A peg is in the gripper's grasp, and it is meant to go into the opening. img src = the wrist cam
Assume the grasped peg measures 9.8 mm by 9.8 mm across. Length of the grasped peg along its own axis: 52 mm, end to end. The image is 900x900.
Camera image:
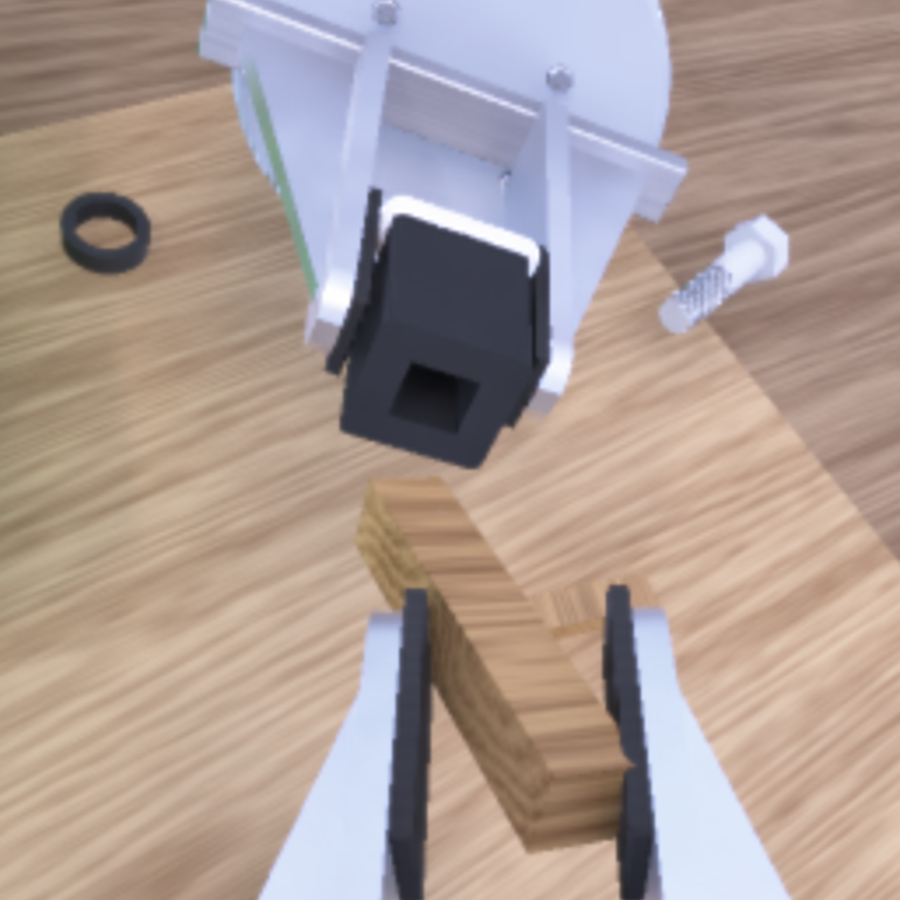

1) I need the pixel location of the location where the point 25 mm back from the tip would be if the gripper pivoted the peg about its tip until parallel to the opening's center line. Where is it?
(384, 671)

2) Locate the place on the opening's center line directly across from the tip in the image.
(427, 509)

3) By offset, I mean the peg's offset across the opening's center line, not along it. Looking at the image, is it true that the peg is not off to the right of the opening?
Yes

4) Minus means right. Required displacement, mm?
-3.8 mm

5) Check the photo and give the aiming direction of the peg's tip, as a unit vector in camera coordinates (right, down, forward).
[-0.40, -0.53, 0.75]

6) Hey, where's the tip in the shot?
(397, 510)

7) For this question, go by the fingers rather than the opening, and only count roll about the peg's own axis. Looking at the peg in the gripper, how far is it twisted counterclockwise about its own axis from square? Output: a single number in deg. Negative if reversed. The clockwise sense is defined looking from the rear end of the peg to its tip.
-17

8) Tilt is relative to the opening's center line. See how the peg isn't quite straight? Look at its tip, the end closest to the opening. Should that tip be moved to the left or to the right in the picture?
Right

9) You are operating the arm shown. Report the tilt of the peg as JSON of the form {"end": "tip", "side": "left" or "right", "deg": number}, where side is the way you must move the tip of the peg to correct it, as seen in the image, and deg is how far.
{"end": "tip", "side": "right", "deg": 23}

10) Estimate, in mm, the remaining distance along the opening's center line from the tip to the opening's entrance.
21.4 mm

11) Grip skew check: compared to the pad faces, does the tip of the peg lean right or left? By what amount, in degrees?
24° left

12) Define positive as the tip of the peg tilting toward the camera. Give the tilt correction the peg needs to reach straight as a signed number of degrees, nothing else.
12

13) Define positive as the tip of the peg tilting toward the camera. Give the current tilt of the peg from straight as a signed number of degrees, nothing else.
-12

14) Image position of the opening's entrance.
(433, 399)

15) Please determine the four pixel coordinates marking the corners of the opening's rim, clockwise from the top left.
(411, 361), (481, 383), (455, 434), (387, 414)

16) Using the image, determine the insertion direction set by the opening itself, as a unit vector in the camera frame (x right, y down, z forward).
[0.00, -0.71, 0.71]

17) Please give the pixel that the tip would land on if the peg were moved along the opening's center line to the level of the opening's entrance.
(406, 399)

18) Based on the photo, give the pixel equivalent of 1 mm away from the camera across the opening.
5.4

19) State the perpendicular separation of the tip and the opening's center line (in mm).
3.8
